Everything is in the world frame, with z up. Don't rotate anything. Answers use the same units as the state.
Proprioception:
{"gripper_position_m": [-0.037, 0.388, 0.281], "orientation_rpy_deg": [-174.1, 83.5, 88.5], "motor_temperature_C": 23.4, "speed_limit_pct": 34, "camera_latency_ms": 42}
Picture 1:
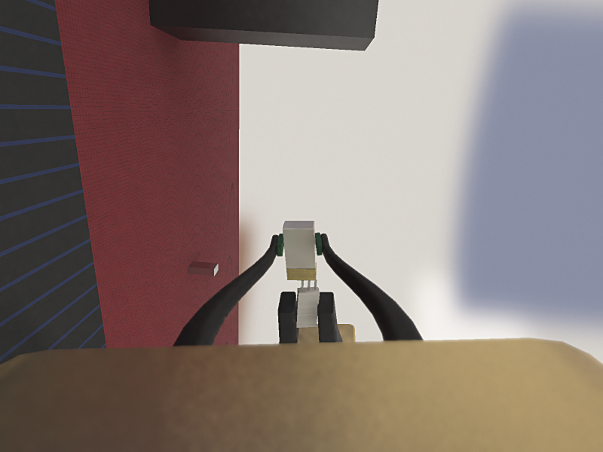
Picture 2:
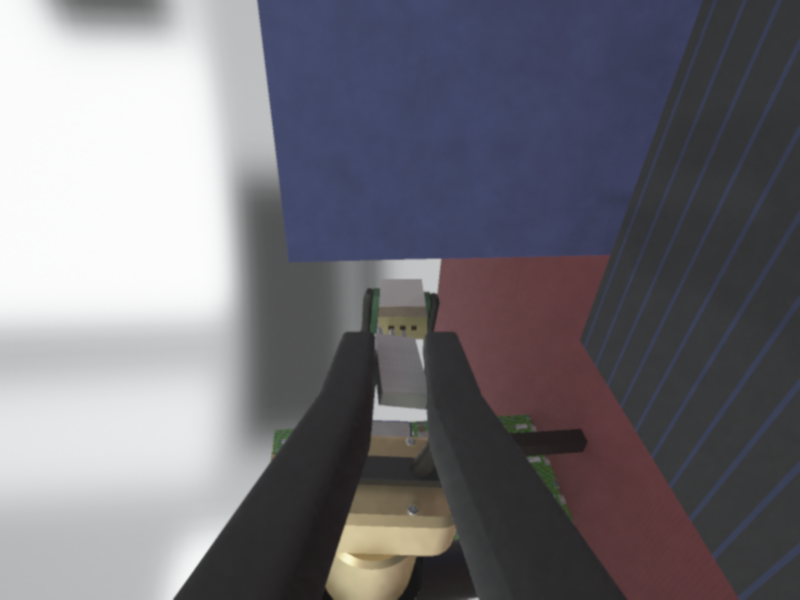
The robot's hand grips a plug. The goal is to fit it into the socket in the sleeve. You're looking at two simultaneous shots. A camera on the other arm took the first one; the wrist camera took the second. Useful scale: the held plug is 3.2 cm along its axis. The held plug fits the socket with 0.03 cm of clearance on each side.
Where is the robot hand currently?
[-0.037, 0.388, 0.281]
